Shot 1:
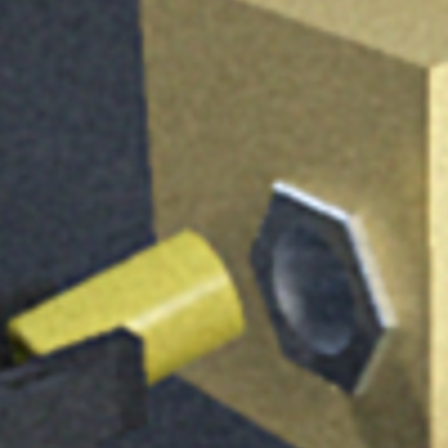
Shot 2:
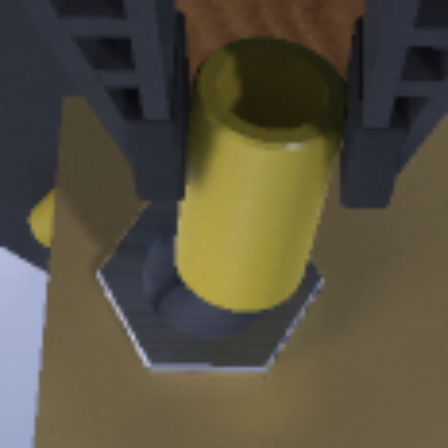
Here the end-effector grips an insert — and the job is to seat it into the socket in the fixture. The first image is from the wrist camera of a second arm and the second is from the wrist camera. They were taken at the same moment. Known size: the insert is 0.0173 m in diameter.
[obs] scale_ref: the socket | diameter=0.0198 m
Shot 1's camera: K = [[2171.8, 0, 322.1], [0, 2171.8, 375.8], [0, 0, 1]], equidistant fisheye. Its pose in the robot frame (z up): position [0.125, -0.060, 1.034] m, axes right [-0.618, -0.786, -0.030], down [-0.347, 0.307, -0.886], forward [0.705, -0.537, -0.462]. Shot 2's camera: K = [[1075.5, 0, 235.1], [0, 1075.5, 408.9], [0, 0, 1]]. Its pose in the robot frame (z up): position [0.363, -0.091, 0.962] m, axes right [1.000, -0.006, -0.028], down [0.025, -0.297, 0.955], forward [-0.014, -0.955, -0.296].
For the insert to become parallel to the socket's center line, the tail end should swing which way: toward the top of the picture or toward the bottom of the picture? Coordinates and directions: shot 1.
up
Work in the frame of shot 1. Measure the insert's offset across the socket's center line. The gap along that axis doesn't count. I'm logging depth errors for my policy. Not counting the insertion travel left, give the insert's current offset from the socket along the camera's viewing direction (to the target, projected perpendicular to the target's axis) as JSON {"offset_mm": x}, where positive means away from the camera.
{"offset_mm": 1.8}
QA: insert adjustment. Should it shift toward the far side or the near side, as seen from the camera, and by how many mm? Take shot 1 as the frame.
Near side, 1.8 mm
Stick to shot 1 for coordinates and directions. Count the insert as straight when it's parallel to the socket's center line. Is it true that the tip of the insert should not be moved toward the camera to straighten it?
Yes
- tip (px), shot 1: (211, 284)
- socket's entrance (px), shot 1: (312, 290)
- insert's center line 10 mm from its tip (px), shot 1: (152, 315)
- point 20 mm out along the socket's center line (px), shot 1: (203, 330)
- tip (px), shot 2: (240, 257)
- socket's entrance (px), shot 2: (210, 274)
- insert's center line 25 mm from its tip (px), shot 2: (267, 118)
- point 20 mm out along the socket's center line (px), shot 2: (205, 210)
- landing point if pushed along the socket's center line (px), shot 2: (240, 302)
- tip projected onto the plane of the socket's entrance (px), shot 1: (293, 255)
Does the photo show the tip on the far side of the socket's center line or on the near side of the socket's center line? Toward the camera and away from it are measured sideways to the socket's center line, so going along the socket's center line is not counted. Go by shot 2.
near side
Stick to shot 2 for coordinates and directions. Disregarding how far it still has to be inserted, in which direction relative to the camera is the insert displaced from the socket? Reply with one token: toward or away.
toward
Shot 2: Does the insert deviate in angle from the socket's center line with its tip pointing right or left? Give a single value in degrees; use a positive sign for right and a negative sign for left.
-7
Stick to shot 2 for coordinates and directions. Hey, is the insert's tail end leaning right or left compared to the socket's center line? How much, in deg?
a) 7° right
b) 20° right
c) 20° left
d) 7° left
a
